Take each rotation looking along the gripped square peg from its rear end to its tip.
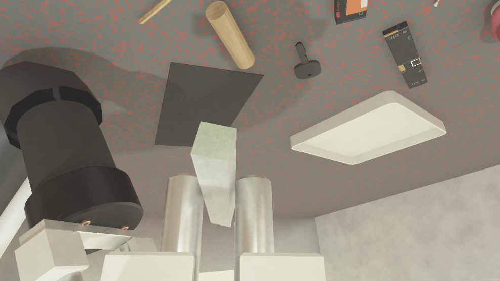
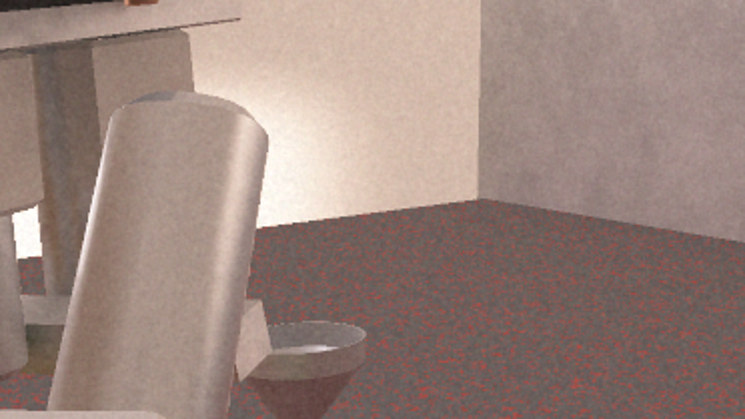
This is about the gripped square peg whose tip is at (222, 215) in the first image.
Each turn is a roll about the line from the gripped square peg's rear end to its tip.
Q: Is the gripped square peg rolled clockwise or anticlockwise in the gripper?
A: Clockwise
